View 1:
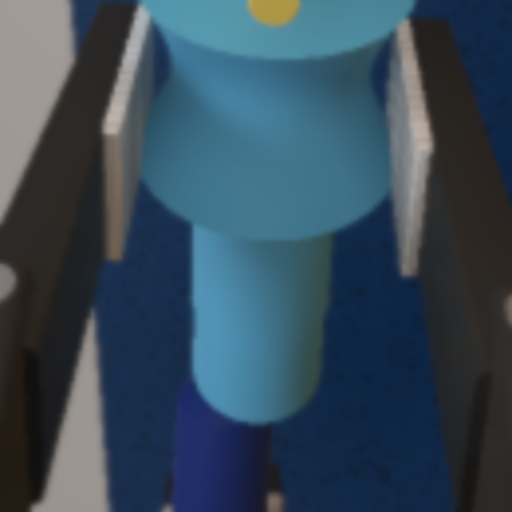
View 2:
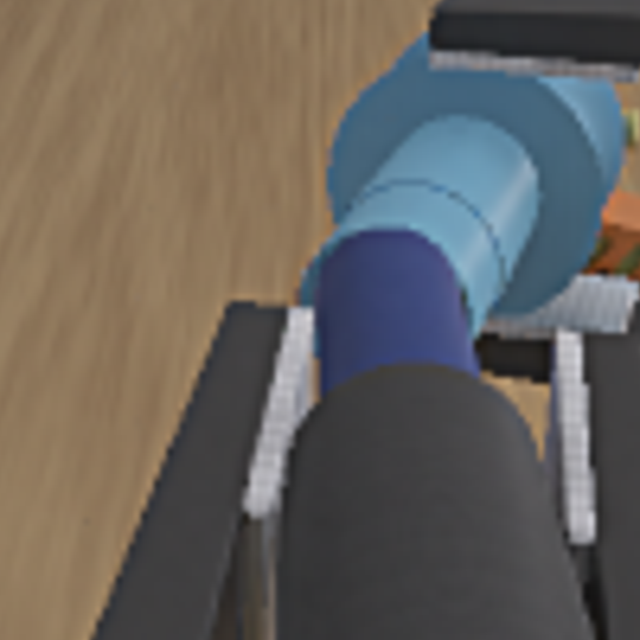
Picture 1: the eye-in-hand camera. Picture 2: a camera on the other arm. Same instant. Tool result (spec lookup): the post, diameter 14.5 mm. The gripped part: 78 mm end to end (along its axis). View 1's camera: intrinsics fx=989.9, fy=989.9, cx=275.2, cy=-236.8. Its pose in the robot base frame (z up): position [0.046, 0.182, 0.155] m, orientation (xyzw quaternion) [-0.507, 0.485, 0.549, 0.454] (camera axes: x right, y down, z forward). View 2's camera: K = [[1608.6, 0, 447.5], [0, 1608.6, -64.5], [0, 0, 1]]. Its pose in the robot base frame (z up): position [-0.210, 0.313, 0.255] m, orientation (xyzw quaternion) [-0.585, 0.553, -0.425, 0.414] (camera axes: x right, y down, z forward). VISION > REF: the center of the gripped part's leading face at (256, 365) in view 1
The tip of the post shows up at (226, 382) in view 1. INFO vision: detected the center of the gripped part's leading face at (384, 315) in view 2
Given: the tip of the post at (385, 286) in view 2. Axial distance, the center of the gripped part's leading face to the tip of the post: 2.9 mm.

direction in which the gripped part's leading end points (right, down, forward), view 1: [-0.04, 0.95, 0.30]
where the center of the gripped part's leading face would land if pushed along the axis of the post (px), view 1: (255, 384)
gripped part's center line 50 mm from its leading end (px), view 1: (270, 82)
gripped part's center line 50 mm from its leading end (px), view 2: (477, 168)
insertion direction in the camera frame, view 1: [-0.06, 1.00, 0.01]
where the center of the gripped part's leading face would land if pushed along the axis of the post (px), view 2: (385, 326)
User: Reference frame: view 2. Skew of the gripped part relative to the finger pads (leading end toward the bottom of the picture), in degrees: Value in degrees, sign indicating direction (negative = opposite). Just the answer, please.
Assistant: 0
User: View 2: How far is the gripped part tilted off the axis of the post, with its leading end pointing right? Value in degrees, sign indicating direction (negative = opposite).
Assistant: -17
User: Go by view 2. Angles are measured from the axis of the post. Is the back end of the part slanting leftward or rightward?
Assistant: It slants rightward.
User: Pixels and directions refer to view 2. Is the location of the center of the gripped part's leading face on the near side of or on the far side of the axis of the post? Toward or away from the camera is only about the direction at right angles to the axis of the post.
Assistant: far side
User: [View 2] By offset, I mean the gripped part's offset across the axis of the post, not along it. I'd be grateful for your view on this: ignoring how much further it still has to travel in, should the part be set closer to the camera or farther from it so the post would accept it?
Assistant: closer
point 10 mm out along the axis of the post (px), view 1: (230, 316)
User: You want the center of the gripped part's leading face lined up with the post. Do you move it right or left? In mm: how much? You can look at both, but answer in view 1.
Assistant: left, 4 mm
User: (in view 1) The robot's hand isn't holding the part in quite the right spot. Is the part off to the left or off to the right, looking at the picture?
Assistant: It's off to the right.
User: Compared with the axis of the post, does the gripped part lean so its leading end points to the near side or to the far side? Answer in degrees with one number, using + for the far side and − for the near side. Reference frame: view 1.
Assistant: +17
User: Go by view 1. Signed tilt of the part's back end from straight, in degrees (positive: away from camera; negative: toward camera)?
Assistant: -17°
